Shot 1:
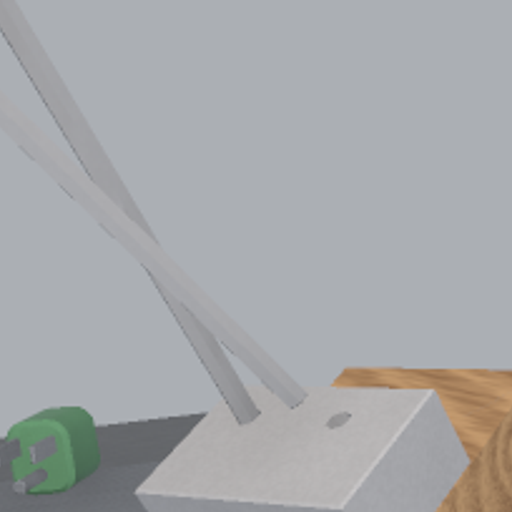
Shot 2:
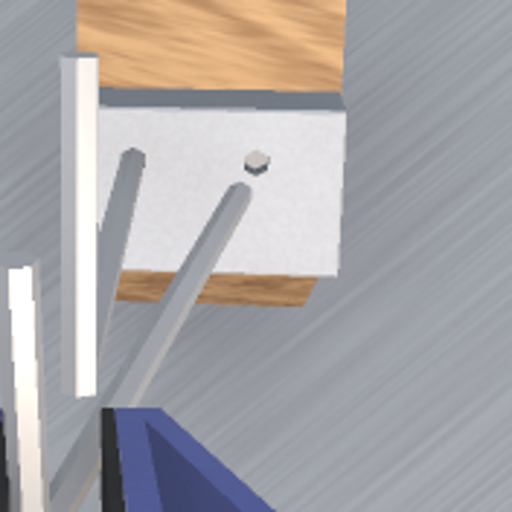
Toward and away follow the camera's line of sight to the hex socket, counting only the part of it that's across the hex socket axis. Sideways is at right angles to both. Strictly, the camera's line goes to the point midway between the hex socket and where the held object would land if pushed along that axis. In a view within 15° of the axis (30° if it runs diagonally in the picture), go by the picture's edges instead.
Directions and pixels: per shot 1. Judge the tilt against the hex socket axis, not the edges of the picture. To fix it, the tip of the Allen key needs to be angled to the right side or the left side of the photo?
It needs to be angled to the left side.
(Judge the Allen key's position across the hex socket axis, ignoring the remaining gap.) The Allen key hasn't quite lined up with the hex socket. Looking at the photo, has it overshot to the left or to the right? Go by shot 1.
It has overshot to the left.
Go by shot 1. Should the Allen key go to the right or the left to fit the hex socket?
It should go to the right.
